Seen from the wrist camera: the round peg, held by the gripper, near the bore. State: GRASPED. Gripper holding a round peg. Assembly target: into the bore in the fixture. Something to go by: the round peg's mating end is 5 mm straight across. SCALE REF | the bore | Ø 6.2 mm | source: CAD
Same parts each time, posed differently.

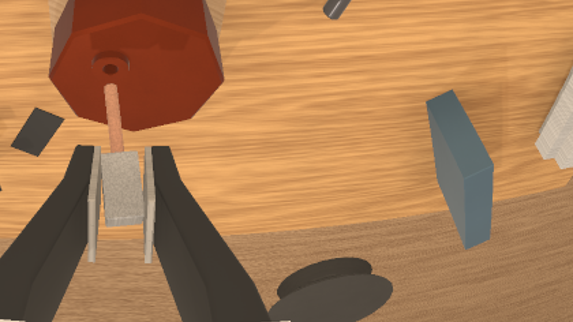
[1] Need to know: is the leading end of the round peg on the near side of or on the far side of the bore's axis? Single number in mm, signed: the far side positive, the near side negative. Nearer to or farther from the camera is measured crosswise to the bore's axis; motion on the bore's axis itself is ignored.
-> -4
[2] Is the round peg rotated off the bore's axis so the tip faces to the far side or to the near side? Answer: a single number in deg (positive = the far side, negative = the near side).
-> -14
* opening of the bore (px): x=110, y=69
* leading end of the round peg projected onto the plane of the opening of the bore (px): x=111, y=63

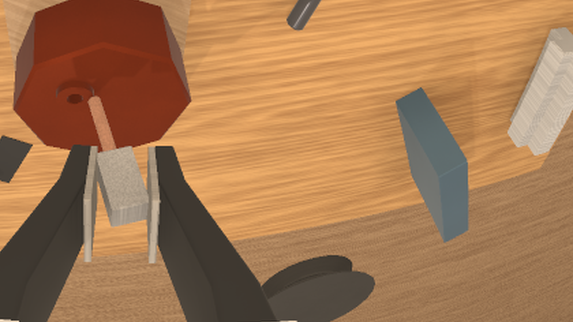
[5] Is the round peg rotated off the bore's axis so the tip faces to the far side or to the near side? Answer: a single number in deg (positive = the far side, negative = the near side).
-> 0
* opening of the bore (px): x=75, y=99
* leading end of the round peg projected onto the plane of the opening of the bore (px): x=93, y=98

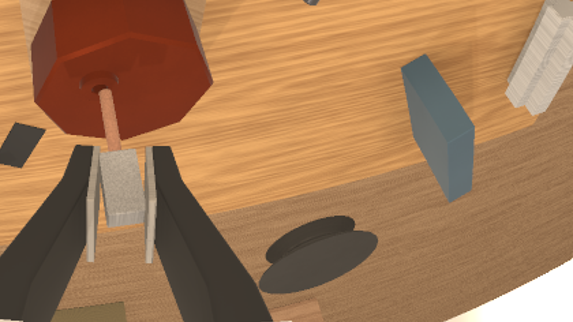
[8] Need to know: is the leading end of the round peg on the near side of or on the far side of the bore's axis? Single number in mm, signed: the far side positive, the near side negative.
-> +2
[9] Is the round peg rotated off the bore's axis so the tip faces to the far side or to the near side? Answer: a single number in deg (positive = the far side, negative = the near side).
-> -3
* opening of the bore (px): x=99, y=89
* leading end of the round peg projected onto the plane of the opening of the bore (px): x=104, y=91

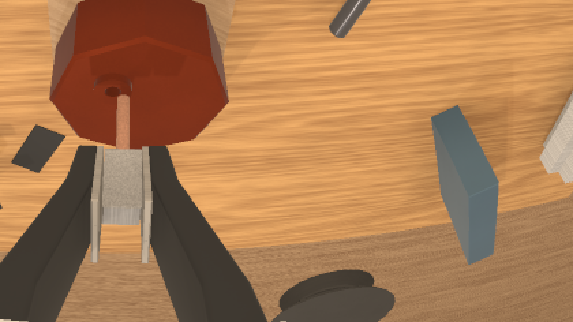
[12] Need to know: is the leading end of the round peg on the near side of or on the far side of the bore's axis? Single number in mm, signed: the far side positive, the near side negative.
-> +3
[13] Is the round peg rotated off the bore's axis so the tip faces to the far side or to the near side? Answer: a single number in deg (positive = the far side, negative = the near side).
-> +1
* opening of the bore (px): x=112, y=92
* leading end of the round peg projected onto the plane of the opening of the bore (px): x=123, y=97

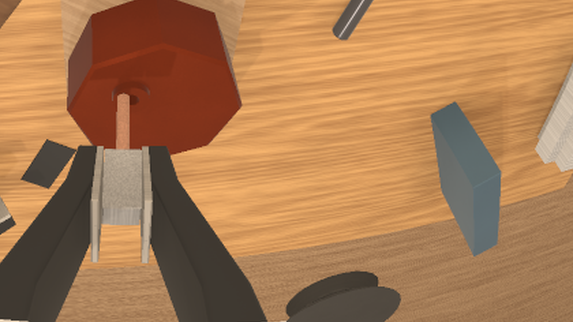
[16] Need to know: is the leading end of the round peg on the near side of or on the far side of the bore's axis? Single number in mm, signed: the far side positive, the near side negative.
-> -3
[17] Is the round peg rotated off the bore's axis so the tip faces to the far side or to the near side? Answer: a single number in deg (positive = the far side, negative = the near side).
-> -2
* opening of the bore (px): x=131, y=100
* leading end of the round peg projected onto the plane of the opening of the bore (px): x=123, y=96

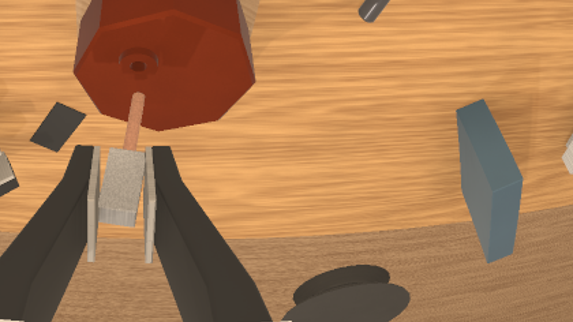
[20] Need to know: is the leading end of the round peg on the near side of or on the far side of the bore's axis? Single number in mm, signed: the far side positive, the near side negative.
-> +11
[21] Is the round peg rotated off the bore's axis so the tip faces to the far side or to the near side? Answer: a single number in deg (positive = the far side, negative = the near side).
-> -2
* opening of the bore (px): x=138, y=67
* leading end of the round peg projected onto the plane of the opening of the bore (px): x=139, y=85

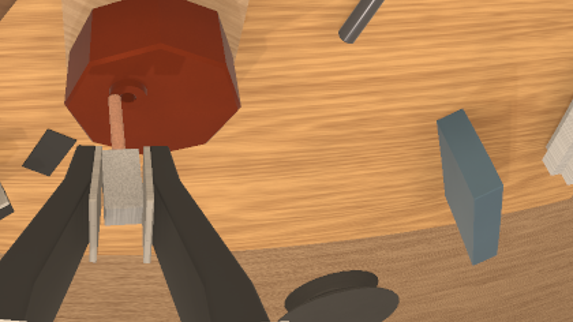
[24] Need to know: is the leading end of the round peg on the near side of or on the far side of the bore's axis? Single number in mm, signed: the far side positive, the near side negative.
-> -1
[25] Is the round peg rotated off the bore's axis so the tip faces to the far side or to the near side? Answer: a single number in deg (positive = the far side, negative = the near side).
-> +1
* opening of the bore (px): x=127, y=98
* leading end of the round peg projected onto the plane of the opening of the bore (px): x=114, y=96

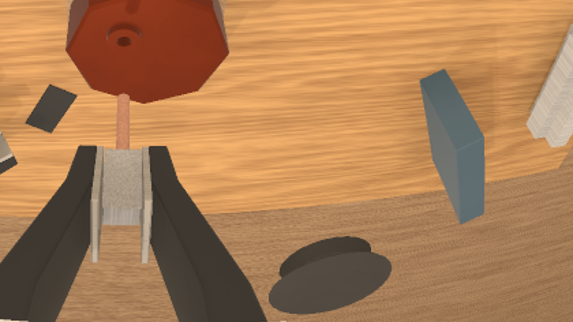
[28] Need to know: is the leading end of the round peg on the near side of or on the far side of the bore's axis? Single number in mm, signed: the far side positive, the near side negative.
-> 0
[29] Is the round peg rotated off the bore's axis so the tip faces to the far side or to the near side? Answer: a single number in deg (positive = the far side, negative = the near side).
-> 0
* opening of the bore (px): x=124, y=42
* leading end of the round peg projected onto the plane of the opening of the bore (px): x=124, y=42
